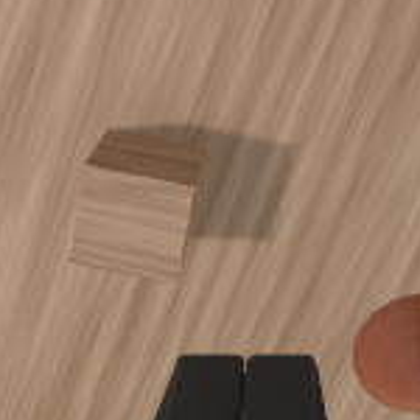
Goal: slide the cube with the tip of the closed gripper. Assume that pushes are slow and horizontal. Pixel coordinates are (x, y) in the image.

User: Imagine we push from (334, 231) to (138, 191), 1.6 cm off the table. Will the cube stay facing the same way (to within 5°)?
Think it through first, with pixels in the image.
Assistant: In the image, it goes mostly left.
The center of mass is at (141, 203).
The push's line passes above the center of mass.
Pushing left, above the center of mass, turns it counterclockwise.
Answer: No
